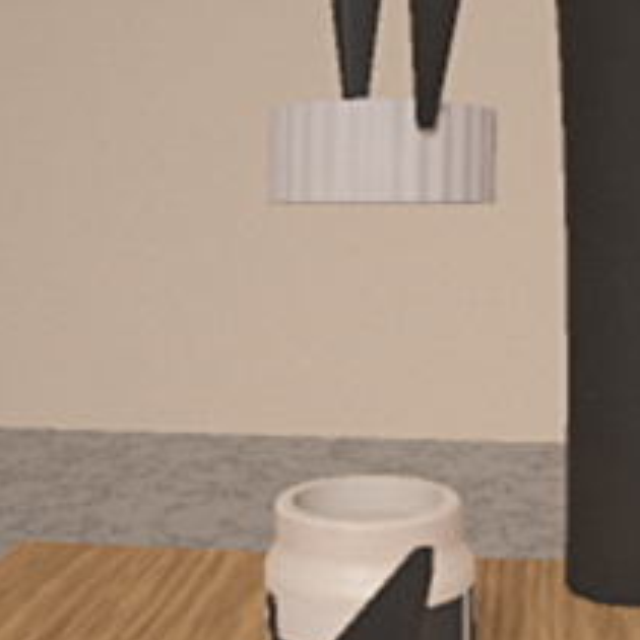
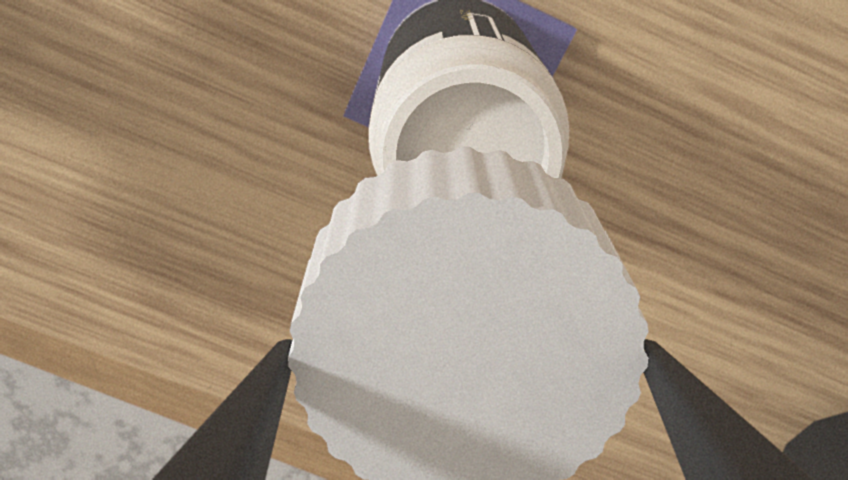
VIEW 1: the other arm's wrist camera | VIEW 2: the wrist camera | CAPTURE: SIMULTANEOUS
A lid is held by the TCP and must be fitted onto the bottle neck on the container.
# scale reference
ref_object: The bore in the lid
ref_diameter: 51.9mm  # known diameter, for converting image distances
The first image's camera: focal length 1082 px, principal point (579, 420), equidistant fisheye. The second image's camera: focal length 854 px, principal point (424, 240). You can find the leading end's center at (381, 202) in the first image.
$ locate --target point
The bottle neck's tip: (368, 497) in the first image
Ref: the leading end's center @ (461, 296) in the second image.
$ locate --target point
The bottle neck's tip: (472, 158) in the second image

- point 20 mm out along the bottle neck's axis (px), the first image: (366, 424)
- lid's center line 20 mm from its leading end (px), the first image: (382, 124)
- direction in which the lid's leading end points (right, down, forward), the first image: [-0.03, 0.98, 0.19]
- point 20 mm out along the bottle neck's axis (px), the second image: (476, 182)
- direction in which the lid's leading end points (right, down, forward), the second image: [-0.01, -0.39, 0.92]
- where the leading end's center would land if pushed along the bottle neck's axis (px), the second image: (449, 165)
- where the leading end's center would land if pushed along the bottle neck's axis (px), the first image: (381, 502)

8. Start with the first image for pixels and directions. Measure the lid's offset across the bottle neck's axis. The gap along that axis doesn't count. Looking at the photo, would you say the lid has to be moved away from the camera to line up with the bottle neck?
Yes

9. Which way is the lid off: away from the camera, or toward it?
toward

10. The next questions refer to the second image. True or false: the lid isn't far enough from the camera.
False
